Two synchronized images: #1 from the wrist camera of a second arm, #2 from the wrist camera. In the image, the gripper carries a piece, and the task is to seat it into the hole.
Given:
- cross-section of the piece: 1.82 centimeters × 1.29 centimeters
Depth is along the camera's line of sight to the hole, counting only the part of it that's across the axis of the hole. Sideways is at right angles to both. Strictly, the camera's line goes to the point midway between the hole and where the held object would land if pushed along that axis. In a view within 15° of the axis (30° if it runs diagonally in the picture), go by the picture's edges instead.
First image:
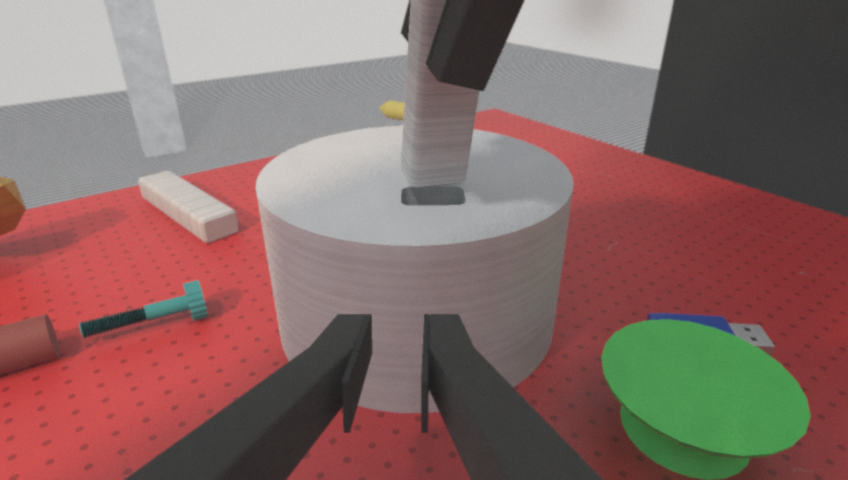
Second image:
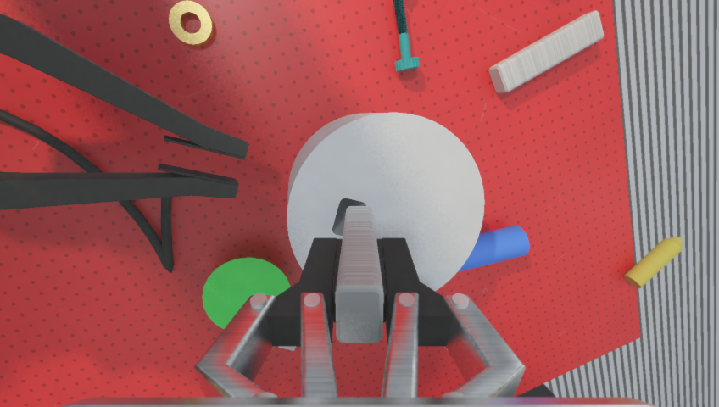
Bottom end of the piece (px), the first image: [432, 176]
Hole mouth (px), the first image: [432, 195]
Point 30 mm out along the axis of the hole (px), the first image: [433, 95]
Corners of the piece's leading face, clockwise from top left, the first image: [403, 169], [451, 165], [462, 183], [412, 188]
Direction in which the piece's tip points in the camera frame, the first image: [-0.09, 0.78, 0.62]
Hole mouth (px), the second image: [349, 218]
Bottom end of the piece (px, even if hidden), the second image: [359, 223]
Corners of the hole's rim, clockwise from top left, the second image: [341, 196], [367, 203], [357, 239], [330, 233]
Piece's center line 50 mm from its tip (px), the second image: [359, 272]
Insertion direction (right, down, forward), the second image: [-0.20, -0.25, 0.95]
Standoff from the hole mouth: 0.004 m
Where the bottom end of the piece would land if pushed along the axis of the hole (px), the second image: [357, 220]
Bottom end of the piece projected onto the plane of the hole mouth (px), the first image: [432, 189]
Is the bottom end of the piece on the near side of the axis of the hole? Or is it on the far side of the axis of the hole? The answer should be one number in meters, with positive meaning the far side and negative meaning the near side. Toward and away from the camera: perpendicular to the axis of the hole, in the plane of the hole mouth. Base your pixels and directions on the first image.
0.004
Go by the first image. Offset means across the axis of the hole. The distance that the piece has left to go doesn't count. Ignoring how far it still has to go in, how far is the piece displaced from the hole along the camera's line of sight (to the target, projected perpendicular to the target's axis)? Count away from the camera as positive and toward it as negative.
+4 mm
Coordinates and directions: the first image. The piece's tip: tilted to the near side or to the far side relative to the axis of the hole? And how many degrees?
Far side, 10°
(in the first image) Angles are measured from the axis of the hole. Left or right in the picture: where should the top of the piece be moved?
Left
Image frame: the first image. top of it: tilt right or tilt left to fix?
left
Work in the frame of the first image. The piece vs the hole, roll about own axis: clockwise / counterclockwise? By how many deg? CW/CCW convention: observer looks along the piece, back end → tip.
Counterclockwise, 16°
